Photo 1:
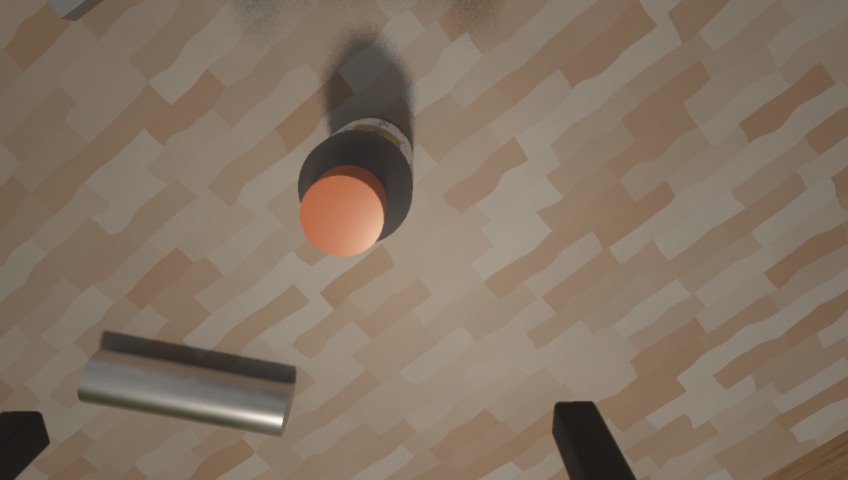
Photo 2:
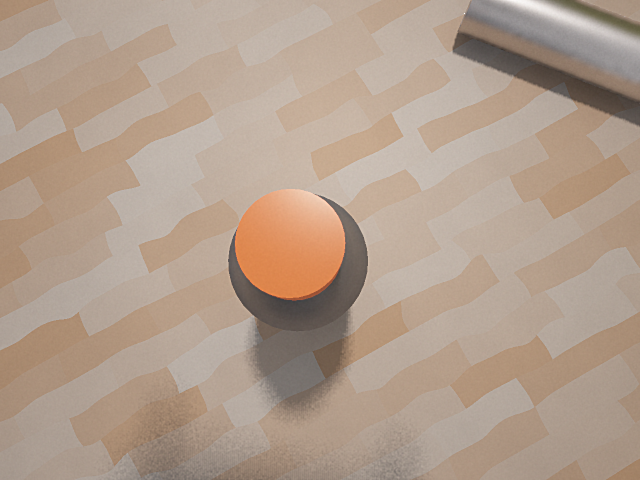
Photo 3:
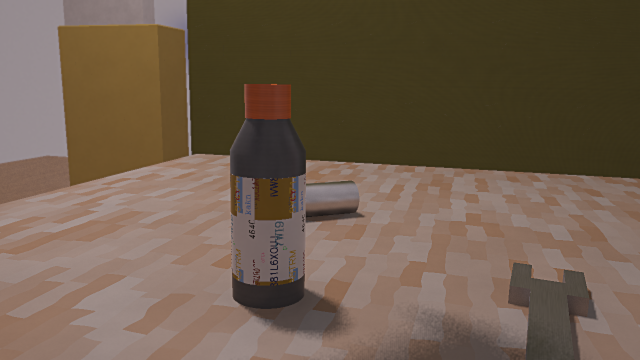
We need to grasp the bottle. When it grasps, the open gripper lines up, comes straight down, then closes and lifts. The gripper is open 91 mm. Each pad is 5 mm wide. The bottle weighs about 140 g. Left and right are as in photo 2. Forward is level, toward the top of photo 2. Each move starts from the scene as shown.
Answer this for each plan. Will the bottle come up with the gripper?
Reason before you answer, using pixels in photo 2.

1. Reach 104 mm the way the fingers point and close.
Open fingertips: (142, 174) and (443, 225)
Their height above the table: 115 mm
Way in: clear.
The fingers overlap it by 18 mm from their tips.
They meet a corner or a slope.
That's too steep for friction to hold.
Answer: No

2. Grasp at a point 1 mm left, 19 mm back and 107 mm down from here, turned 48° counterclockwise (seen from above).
Open fingertips: (163, 362) and (405, 173)
Their height above the table: 112 mm
Way in: clear.
The fingers overlap it by 22 mm from their tips.
Width at the pads: 28 mm
Once gripped, the pads press on it head-on.
Weight: about 140 g
Center of mass: (302, 269), 2 mm horizontally from the middle of where it's gripped
The pads can hold that.
Answer: Yes

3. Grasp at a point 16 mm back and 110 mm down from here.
Open fingertips: (147, 227) and (441, 280)
Their height above the table: 109 mm
Way in: clear.
The fingers overlap it by 25 mm from their tips.
Width at the pads: 29 mm
Once gripped, the pads press on it about 30° from head-on.
Weight: about 140 g
Center of mass: (302, 269), 1 mm horizontally from the middle of where it's gripped
The pads can hold that.
Answer: Yes
